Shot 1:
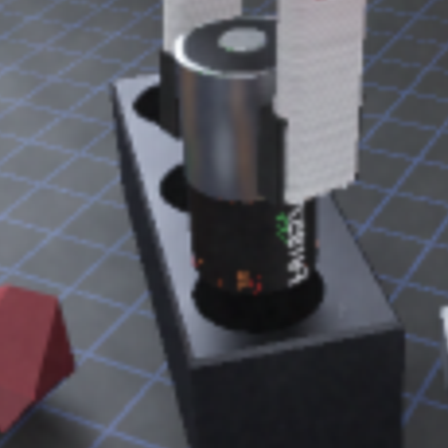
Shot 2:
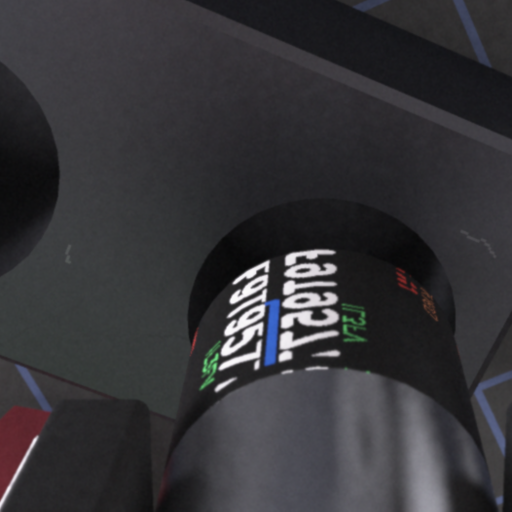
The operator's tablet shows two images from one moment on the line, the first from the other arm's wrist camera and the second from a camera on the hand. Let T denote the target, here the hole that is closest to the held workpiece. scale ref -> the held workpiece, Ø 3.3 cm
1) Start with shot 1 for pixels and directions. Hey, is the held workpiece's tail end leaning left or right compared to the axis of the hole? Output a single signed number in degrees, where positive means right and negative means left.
0

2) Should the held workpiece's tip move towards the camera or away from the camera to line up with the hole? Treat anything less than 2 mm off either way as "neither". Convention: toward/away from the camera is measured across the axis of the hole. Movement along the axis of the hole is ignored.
neither

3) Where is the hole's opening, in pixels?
(258, 290)

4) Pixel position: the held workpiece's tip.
(255, 256)

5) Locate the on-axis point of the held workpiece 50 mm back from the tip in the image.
(245, 84)

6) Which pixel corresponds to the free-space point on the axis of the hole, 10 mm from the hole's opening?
(256, 259)

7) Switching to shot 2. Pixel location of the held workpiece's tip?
(324, 371)

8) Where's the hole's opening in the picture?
(321, 323)

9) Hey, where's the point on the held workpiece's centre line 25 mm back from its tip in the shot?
(326, 500)

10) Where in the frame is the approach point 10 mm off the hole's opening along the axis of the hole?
(322, 362)

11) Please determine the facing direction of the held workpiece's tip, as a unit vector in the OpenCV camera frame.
[-0.01, -0.31, 0.95]

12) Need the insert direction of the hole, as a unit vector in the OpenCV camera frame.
[-0.01, -0.31, 0.95]

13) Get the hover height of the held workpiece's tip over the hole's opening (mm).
11.3 mm

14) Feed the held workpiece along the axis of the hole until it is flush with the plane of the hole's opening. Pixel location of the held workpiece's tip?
(323, 326)

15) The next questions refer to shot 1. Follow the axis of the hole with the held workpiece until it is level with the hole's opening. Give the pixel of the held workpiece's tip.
(257, 291)

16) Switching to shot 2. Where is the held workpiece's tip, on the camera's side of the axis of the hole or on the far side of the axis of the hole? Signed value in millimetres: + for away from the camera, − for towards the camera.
+0.5

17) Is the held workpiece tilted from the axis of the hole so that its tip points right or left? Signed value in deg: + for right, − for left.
0

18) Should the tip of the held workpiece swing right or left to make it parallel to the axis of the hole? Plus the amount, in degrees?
0°
